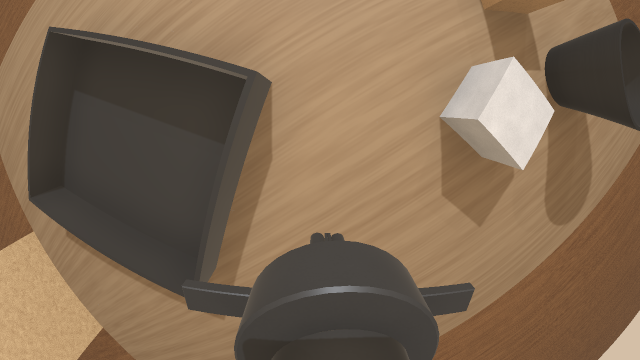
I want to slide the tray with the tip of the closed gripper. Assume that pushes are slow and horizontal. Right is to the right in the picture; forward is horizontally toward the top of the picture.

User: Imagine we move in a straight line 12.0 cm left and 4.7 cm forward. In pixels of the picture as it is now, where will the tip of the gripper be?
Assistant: (142, 167)

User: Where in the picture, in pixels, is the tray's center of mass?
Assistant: (121, 146)

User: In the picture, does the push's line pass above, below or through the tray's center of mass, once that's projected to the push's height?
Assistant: Through it

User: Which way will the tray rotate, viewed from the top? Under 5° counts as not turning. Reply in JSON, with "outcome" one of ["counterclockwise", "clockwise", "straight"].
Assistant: {"outcome": "straight"}
